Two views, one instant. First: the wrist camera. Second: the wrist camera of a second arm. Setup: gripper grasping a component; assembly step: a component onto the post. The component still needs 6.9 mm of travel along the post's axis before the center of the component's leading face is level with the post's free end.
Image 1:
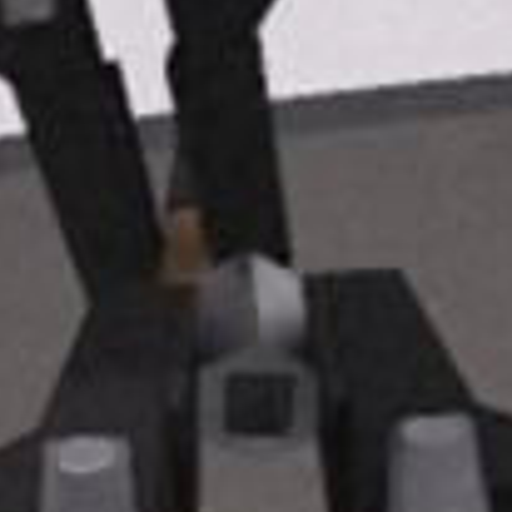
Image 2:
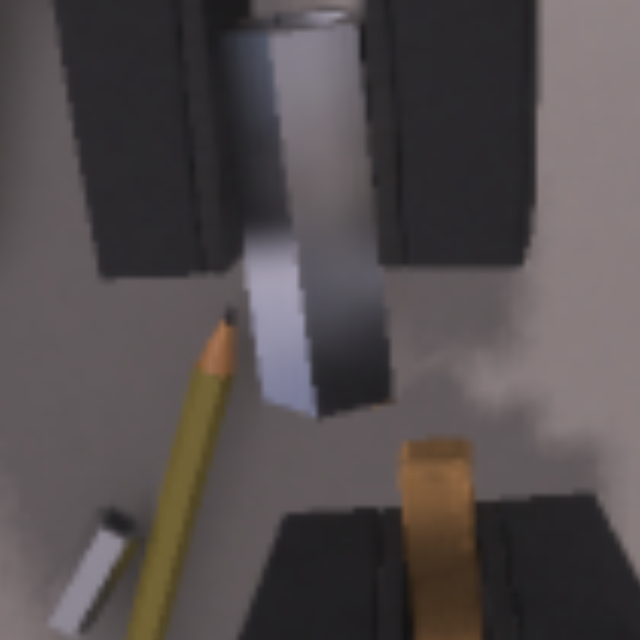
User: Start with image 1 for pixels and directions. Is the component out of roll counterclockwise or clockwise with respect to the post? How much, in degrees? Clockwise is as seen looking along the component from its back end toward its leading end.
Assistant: 13 degrees clockwise

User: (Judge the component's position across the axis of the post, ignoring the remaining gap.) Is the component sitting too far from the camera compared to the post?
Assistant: No

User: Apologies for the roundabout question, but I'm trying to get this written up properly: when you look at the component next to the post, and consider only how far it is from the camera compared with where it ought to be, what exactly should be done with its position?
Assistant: Move it farther from the camera

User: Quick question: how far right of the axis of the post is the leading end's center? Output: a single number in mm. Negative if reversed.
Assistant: 7.4

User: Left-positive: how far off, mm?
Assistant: -7.4 mm
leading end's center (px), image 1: (247, 301)
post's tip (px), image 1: (188, 300)
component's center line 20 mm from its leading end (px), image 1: (253, 360)
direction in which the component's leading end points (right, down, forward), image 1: [-0.04, -0.28, 0.96]
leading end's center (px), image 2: (340, 387)
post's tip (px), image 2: (435, 449)
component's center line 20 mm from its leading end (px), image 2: (314, 164)
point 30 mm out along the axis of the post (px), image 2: (411, 115)
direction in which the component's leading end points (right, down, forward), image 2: [0.07, 0.88, 0.47]
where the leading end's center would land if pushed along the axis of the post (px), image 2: (347, 459)
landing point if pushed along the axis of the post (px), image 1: (246, 283)

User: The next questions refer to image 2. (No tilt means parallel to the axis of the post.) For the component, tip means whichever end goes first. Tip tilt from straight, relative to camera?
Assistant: 2° away from the camera.

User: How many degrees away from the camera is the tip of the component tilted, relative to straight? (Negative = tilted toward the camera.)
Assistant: 2°

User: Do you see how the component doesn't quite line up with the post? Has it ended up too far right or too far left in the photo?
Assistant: It's ended up too far left.

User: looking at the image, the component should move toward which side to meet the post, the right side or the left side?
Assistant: the right side
